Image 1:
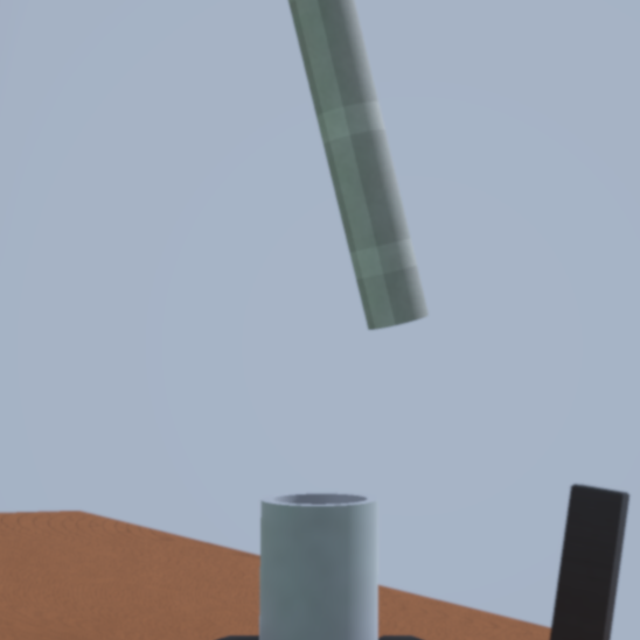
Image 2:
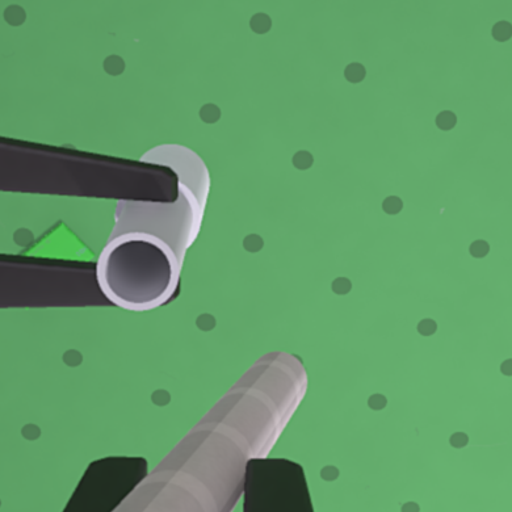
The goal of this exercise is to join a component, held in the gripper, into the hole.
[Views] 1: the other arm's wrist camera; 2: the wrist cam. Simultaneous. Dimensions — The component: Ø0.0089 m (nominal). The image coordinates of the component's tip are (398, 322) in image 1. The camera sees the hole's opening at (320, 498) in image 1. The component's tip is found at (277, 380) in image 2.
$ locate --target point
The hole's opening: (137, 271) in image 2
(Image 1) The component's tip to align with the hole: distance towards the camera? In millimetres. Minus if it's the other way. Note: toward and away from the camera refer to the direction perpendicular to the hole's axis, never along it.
23.4

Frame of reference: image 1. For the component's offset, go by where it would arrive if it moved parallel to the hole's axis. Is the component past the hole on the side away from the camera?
Yes

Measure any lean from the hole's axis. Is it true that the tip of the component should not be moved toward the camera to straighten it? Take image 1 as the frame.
No

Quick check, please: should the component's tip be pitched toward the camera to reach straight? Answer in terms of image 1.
Yes

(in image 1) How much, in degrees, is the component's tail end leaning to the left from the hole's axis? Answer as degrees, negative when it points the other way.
14

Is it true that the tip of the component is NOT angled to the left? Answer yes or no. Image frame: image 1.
yes

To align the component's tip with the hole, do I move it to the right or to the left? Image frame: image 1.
Left

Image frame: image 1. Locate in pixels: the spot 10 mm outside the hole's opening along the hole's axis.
(320, 413)

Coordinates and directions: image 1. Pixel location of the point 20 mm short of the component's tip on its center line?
(365, 183)

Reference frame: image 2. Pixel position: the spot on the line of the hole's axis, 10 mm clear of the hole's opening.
(130, 293)

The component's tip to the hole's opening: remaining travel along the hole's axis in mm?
22.4 mm

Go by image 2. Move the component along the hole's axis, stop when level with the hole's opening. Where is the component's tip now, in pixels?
(278, 323)

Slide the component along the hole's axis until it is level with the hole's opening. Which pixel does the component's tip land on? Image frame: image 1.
(397, 480)
